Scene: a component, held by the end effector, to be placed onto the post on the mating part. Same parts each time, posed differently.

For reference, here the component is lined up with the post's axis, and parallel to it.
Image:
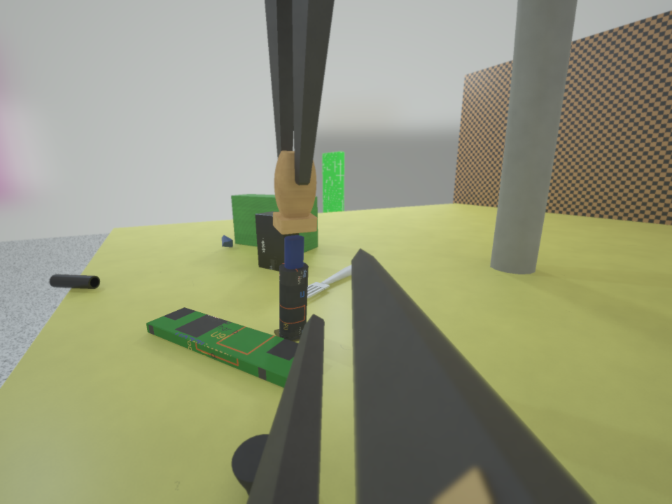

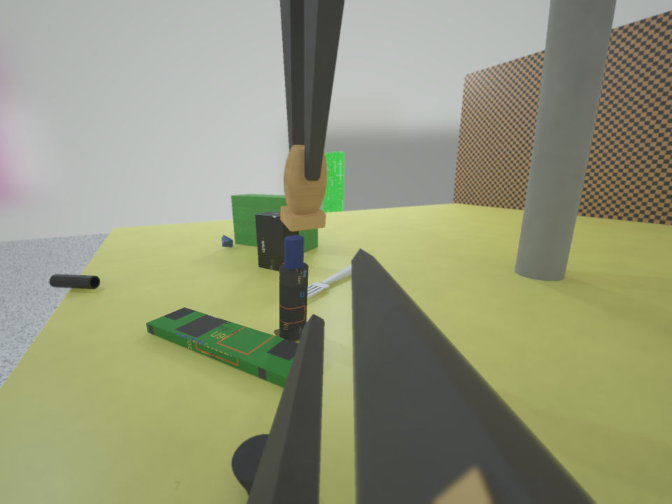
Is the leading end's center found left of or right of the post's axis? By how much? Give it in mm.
5.2 mm right
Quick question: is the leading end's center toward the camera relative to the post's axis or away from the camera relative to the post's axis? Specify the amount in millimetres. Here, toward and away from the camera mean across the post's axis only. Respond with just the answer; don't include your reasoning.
1.9 mm toward
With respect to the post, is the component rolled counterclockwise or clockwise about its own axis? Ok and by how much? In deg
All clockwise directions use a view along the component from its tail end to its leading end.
2 degrees counterclockwise
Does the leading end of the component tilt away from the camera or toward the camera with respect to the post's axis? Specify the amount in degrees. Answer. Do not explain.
7 degrees away
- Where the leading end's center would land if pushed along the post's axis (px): [302, 238]

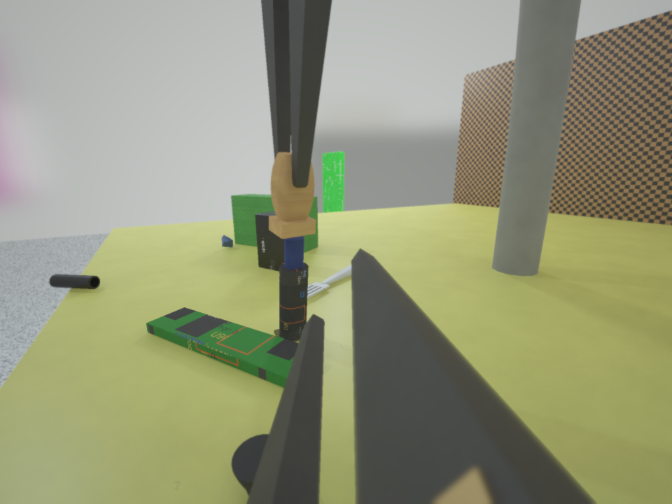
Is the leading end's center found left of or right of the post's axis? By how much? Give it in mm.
1.7 mm left
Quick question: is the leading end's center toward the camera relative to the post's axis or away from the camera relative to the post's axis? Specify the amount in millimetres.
6.3 mm toward
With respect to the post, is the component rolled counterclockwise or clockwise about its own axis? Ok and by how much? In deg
9 degrees counterclockwise
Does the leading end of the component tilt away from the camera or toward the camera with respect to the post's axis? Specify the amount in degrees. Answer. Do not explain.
0 degrees
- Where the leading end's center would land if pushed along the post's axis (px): [292, 240]

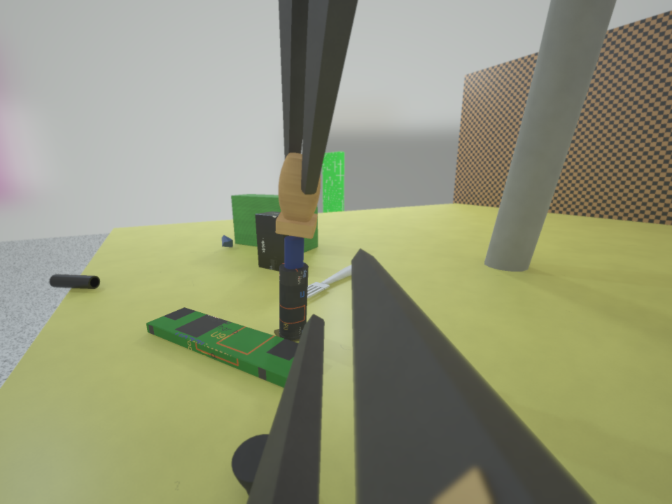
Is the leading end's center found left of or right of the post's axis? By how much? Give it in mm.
1.4 mm right
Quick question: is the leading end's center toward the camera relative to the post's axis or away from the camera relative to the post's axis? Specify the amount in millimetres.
1.0 mm away
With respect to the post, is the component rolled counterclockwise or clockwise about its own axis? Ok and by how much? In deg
31 degrees clockwise
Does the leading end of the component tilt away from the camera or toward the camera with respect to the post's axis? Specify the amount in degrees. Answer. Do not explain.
9 degrees away
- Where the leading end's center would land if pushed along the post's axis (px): [296, 237]

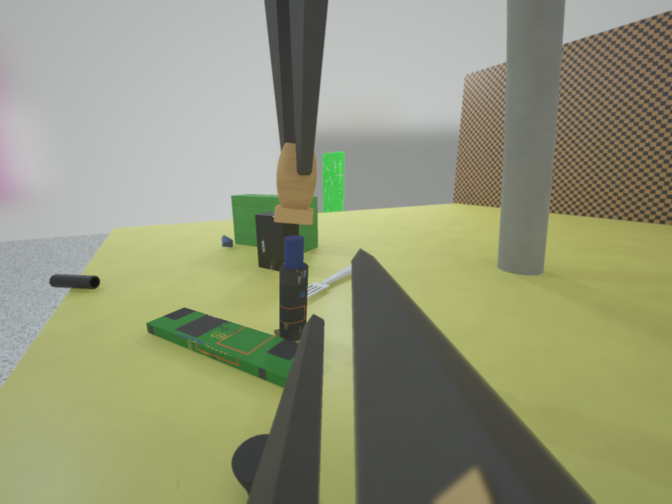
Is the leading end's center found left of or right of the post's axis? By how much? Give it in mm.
0.7 mm left
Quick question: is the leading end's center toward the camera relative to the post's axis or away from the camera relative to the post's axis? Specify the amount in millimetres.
1.4 mm away
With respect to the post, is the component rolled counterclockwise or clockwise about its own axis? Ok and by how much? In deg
21 degrees clockwise
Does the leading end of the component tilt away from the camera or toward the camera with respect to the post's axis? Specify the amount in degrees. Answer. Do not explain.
8 degrees toward
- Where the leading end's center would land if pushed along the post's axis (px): [293, 237]

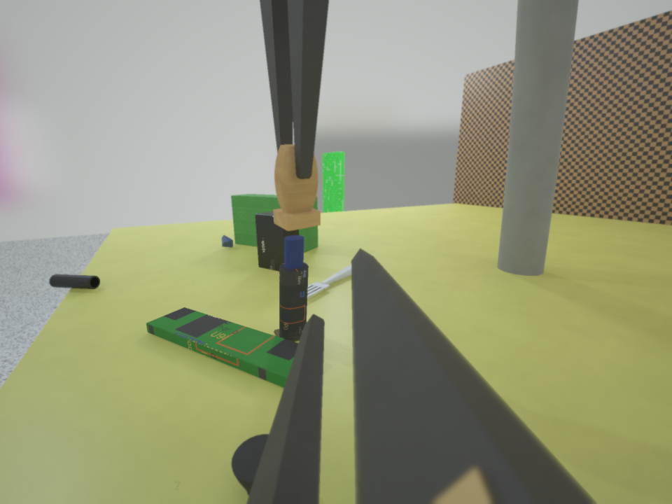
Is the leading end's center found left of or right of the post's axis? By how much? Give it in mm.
1.7 mm right
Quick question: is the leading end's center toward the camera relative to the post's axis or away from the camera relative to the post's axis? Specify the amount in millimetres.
4.3 mm toward
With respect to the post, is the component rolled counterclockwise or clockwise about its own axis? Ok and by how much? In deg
10 degrees counterclockwise
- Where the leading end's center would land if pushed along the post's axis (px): [296, 239]

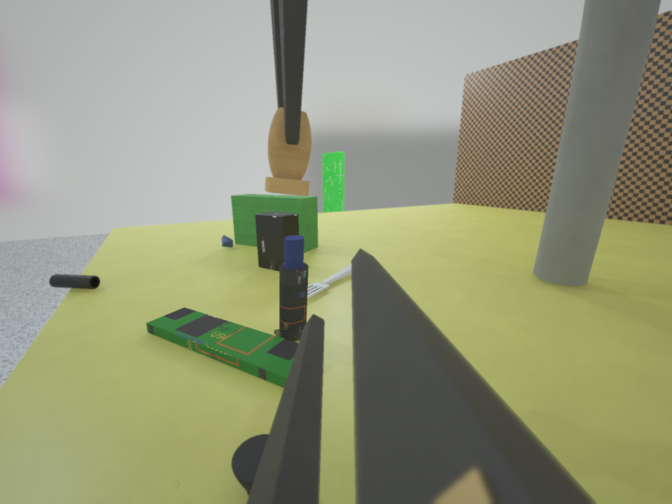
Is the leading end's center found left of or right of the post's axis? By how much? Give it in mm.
5.8 mm left
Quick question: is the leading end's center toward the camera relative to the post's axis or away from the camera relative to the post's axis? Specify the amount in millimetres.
1.3 mm toward
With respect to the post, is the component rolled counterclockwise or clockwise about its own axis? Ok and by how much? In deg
8 degrees clockwise
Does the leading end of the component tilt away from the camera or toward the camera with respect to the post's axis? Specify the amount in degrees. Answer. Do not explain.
9 degrees toward
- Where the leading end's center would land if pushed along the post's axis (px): [285, 238]

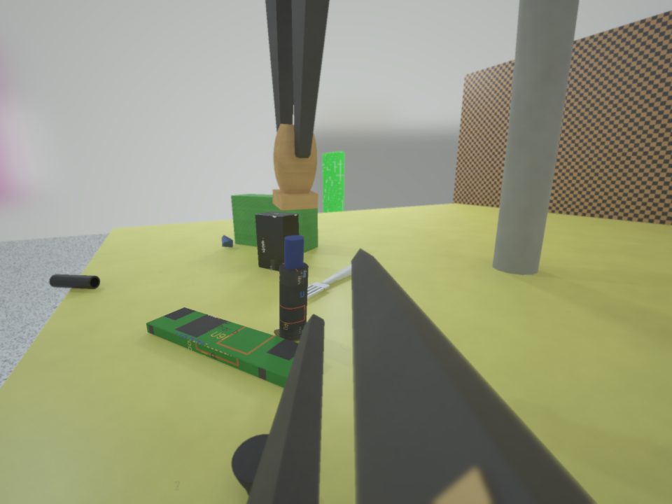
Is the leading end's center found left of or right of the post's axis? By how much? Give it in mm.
0.1 mm left
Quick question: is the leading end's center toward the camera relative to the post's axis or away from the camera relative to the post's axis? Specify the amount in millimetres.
0.2 mm toward
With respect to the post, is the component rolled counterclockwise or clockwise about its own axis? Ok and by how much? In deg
0 degrees
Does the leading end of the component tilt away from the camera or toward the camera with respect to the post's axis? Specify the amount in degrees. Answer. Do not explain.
0 degrees
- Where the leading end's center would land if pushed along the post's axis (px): [294, 237]
